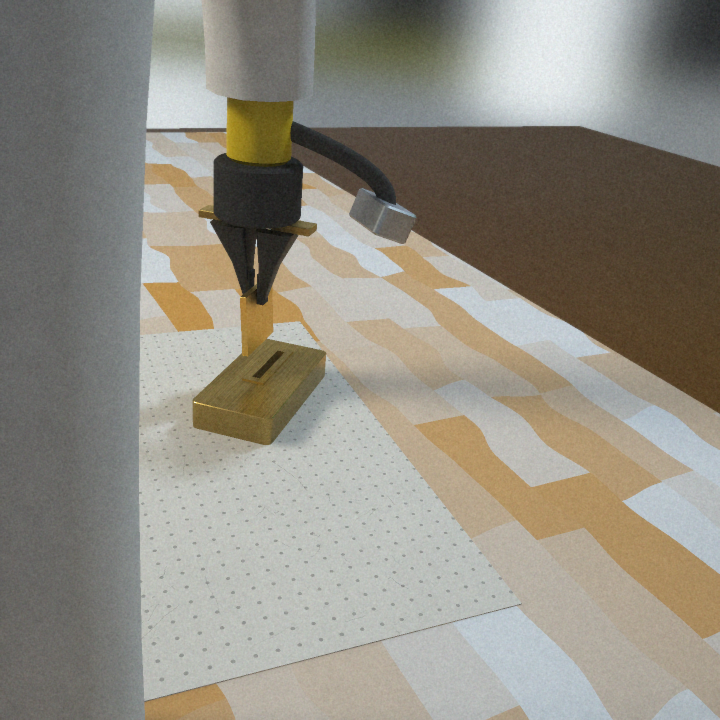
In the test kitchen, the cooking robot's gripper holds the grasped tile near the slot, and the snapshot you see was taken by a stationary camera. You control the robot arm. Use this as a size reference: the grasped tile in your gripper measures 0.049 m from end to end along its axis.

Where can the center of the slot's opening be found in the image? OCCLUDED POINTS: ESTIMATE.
(269, 363)
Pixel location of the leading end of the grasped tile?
(258, 343)
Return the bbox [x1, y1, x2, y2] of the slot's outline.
[252, 350, 284, 378]
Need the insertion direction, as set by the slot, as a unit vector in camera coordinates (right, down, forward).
[-0.08, 0.89, 0.44]
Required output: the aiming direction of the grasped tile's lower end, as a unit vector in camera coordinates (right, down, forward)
[-0.03, 0.90, 0.43]
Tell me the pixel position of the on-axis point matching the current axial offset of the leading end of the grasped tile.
(269, 346)
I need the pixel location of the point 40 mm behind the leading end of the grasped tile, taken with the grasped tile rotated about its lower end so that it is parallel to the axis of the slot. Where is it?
(259, 297)
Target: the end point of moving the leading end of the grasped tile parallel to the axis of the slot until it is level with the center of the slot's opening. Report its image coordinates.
(257, 361)
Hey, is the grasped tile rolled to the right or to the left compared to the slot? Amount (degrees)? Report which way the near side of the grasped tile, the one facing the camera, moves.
0°
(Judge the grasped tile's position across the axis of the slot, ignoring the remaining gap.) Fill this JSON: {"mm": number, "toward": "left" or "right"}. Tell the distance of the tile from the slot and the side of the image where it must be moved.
{"mm": 9.2, "toward": "right"}
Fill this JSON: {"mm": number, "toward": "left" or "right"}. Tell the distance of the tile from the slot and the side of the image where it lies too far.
{"mm": 9.2, "toward": "left"}
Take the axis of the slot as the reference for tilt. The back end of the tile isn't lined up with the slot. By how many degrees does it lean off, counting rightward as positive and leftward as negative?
-3°
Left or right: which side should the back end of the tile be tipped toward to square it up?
Right
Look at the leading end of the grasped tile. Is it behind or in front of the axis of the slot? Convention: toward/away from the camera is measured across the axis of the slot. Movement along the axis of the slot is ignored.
Behind
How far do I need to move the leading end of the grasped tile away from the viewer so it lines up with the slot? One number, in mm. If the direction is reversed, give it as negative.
-4.2
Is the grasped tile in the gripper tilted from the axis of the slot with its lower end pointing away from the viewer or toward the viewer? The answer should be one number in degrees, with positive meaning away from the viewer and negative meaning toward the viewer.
-1
